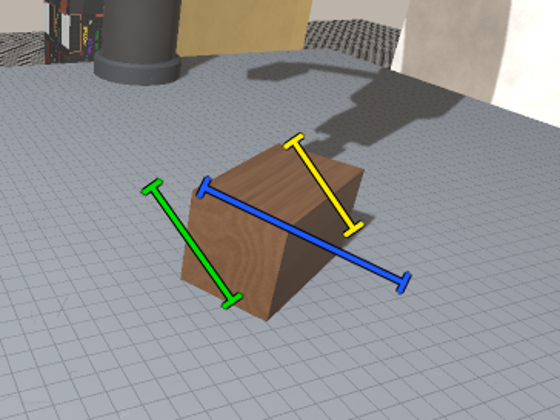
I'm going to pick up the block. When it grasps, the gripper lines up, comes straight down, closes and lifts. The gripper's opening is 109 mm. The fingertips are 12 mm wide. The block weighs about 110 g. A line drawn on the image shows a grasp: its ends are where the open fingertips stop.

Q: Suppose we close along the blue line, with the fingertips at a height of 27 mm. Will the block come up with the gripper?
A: Yes
